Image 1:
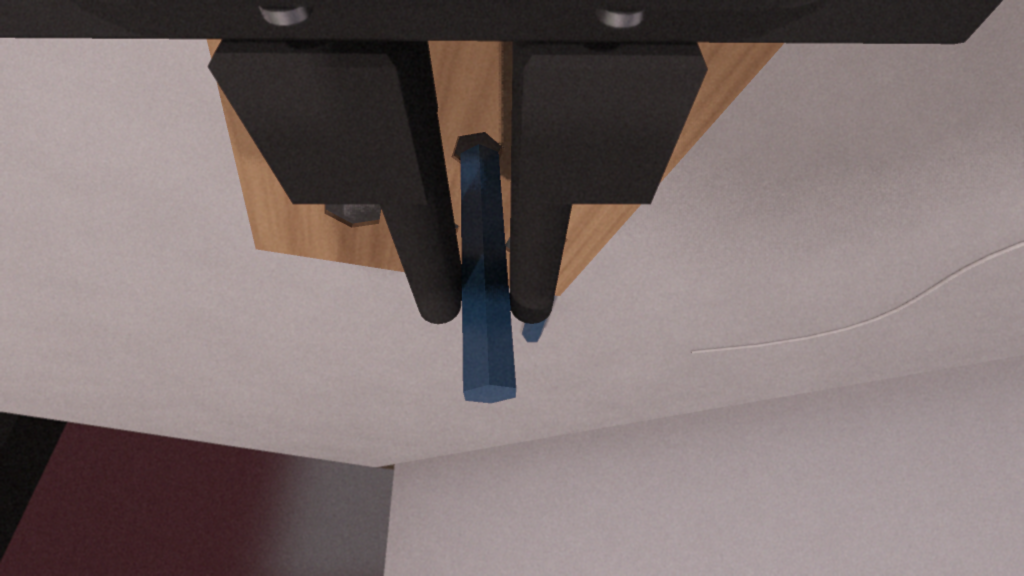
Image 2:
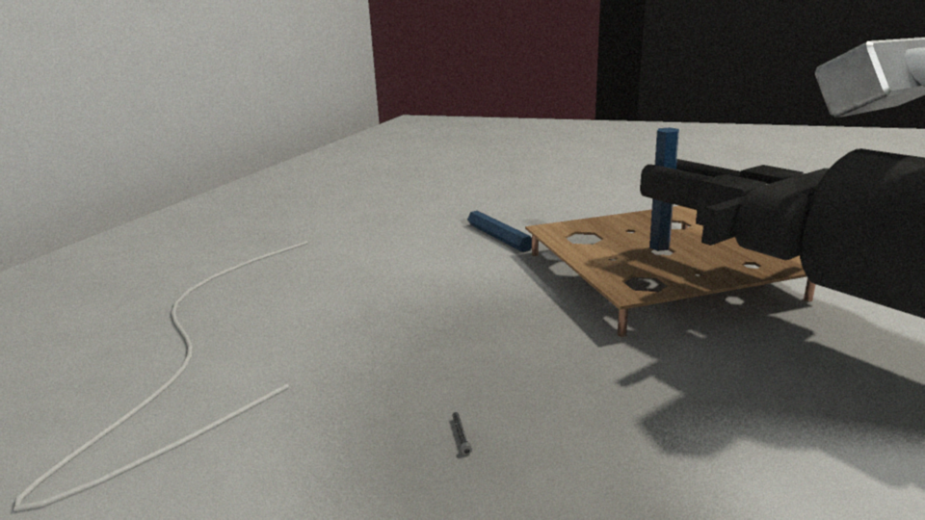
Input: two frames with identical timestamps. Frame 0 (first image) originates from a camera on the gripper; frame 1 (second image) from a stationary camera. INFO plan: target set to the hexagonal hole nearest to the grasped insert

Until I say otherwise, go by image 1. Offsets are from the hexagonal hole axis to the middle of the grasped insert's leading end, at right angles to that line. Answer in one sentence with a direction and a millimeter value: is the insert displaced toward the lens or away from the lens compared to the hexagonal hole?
It is displaced 1.7 mm away from the lens.

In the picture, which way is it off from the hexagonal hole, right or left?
right

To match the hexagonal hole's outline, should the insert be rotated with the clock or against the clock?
with

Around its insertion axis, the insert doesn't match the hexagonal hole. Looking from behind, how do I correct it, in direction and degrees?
Clockwise by 19°

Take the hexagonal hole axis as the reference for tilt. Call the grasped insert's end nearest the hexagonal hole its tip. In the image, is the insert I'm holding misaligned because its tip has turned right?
No

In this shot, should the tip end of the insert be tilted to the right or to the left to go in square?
It should be tilted to the right.
